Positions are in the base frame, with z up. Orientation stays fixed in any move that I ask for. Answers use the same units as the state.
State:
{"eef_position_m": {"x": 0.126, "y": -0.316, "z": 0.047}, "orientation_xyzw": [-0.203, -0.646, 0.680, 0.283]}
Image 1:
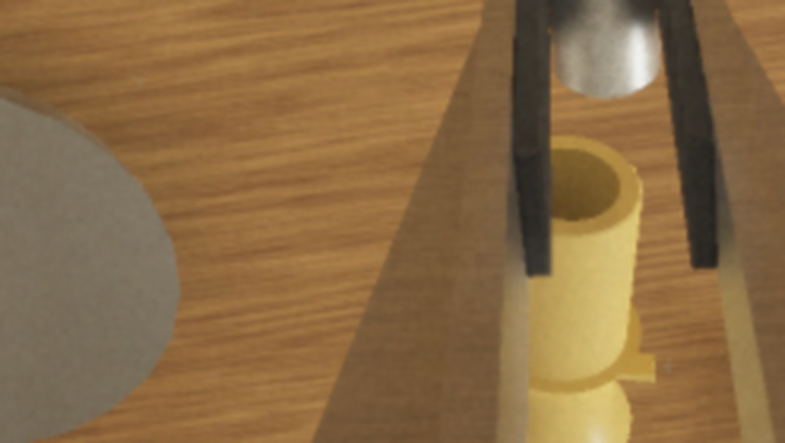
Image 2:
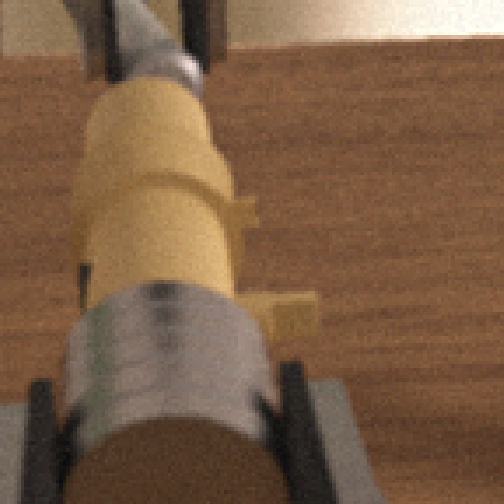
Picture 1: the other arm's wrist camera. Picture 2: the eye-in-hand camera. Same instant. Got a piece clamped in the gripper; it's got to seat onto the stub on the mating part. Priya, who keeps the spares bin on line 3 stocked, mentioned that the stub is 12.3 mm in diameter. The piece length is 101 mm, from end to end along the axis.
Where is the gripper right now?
{"x": 0.126, "y": -0.316, "z": 0.047}
